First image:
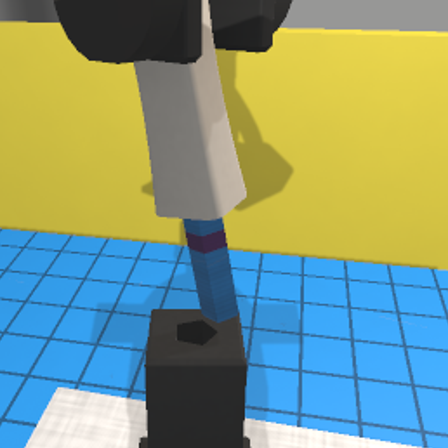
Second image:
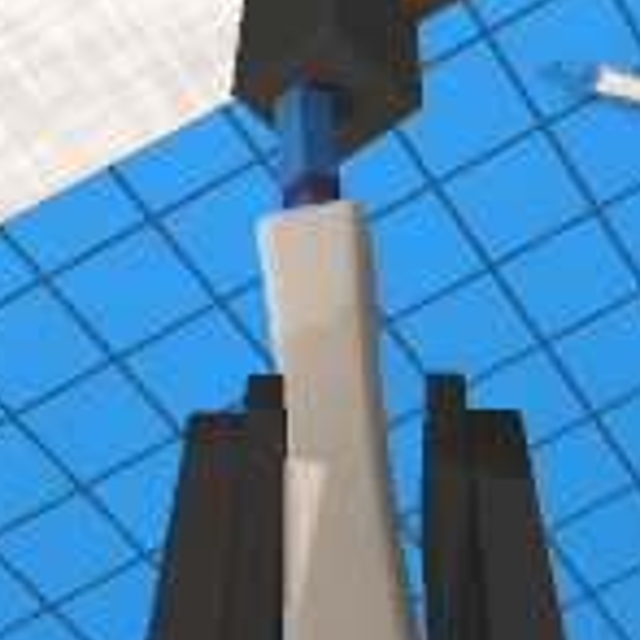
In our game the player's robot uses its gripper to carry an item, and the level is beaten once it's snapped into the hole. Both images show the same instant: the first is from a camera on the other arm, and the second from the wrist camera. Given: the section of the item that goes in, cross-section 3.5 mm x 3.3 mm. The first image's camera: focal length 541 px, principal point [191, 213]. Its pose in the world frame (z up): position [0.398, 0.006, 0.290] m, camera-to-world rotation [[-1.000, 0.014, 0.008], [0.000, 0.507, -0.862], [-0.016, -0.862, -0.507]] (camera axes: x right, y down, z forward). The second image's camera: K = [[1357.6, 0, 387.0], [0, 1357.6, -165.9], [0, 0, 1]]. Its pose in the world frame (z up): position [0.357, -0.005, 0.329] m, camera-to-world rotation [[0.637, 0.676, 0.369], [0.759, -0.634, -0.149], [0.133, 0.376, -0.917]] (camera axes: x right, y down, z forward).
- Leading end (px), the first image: [221, 312]
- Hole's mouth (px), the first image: [195, 332]
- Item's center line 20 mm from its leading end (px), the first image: [182, 98]
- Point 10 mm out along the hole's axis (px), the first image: [195, 236]
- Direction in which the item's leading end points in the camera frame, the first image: [0.18, 0.91, 0.37]
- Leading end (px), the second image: [302, 102]
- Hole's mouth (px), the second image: [327, 104]
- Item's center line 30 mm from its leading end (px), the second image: [350, 593]
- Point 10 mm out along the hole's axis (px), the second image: [324, 212]
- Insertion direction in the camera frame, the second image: [-0.02, -0.45, 0.90]
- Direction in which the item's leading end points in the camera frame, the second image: [-0.12, -0.57, 0.81]
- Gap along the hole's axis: 2.2 mm
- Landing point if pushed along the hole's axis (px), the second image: [303, 80]
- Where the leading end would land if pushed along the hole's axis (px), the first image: [221, 332]
